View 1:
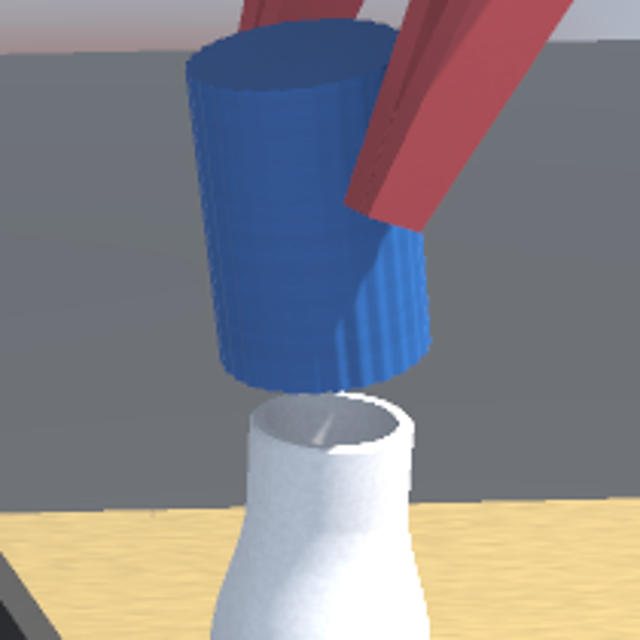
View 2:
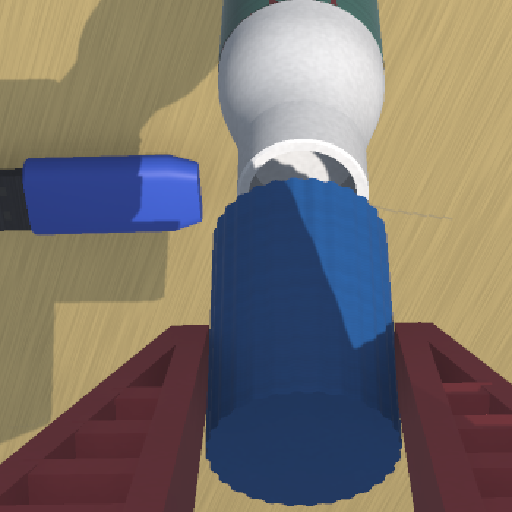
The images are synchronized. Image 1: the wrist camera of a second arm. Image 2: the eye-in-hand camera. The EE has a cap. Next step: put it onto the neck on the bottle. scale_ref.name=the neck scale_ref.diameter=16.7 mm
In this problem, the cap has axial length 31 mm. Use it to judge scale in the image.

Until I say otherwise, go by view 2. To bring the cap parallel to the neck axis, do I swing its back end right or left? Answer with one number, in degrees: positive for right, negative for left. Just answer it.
0
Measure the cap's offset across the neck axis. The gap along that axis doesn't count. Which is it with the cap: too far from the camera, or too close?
Too far from the camera, 1.0 mm.
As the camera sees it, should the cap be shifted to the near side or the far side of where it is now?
the near side
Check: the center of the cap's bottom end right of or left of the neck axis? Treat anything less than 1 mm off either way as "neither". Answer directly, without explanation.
neither
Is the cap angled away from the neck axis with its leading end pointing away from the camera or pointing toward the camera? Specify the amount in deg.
9° toward
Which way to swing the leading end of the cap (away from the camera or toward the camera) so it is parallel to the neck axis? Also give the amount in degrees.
9° away
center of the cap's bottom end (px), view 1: (324, 347)
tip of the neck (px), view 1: (331, 419)
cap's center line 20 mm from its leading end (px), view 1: (306, 164)
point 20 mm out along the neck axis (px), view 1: (341, 235)
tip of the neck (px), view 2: (302, 195)
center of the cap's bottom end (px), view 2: (299, 240)
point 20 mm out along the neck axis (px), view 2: (304, 296)
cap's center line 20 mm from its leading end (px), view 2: (302, 368)
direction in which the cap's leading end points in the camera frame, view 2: [-0.03, -0.73, 0.68]
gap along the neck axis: 8.0 mm
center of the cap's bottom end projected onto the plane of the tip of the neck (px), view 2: (299, 202)
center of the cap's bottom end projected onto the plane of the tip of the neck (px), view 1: (320, 419)
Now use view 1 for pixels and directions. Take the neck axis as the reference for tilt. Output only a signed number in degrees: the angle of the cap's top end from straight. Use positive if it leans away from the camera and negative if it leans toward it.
-5
